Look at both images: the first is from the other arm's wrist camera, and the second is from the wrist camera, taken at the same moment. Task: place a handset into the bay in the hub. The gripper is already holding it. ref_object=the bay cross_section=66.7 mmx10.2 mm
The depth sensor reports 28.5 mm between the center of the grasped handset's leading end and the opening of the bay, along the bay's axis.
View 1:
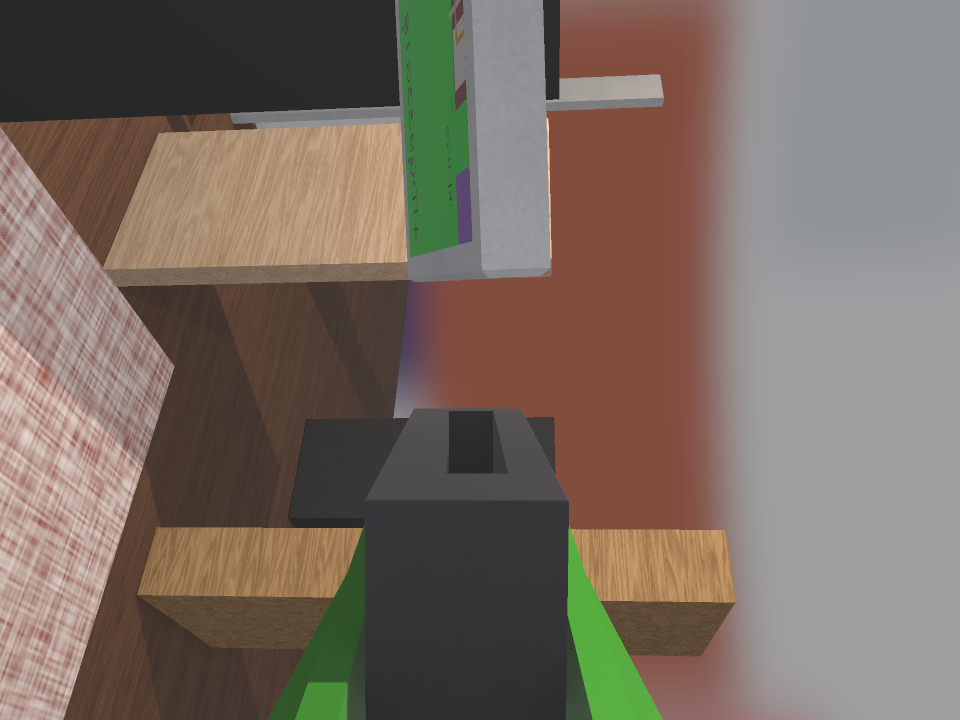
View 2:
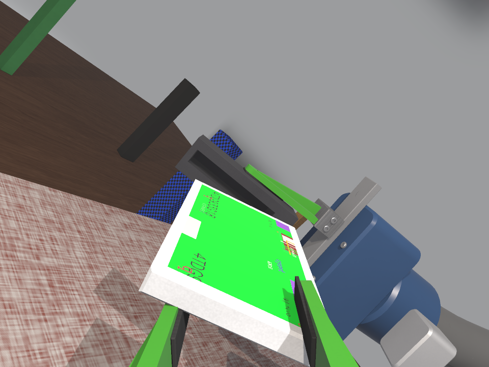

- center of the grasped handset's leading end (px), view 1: (462, 279)
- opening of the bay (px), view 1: (471, 435)
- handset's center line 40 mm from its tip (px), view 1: (453, 38)
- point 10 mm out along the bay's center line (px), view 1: (472, 381)
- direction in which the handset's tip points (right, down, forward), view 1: [0.04, 0.99, 0.10]
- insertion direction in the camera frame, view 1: [-0.01, 1.00, 0.06]
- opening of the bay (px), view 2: (232, 187)
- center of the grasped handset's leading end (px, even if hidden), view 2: (242, 209)
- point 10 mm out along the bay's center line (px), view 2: (231, 190)
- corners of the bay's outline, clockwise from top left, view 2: (197, 149), (275, 212), (265, 224), (187, 161)
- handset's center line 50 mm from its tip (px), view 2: (242, 242)
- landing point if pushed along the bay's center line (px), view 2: (242, 199)
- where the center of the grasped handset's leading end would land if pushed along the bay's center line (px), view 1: (462, 444)

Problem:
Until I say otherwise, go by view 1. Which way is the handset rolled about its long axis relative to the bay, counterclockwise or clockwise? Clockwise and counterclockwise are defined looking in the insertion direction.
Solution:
counterclockwise

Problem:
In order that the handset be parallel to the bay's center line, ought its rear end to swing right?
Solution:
yes

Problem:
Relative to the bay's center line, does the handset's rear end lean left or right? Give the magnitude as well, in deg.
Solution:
left, 2.6 degrees

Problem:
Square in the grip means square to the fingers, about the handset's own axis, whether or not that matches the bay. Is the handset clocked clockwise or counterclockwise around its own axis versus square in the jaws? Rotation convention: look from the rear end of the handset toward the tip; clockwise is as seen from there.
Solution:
clockwise

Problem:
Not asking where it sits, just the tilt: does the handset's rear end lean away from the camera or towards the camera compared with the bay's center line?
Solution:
towards

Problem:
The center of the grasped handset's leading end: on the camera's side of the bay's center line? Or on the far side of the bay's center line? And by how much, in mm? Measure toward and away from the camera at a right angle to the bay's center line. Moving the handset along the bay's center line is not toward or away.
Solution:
camera's side, 10.2 mm
